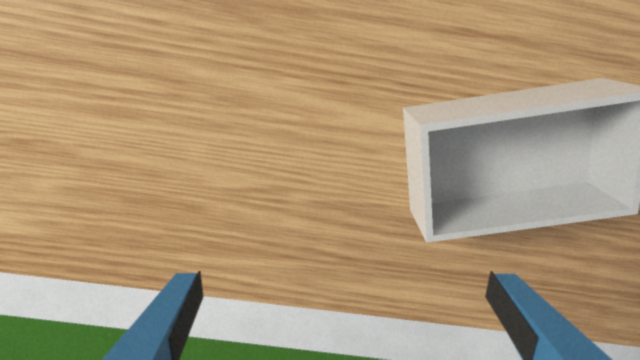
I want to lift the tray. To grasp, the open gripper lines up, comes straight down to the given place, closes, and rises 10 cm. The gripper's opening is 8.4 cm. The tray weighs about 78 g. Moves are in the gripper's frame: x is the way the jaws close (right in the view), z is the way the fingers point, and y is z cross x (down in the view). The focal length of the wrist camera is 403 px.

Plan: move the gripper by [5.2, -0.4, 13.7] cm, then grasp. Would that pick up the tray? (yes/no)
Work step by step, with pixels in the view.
Open fingertips: [345, 138] and [482, 139]
Their height above the table: 1.5 cm
Way in: clear.
The fingers overlap it by 2.9 cm from their tips.
Width at the pads: 0.4 cm
Once gripped, the pads press on it head-on.
Weight: about 78 g
Center of mass: [512, 156], 6.2 cm horizontally from the middle of where it's gripped
The pads can hold that.
Answer: yes

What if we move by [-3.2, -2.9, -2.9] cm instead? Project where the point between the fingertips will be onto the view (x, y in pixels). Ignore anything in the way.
[203, 255]

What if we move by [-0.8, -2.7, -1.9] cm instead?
[318, 234]

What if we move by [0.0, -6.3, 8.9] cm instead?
[335, 41]

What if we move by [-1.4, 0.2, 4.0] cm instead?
[300, 224]

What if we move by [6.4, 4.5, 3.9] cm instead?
[485, 314]

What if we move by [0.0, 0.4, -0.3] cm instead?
[346, 302]
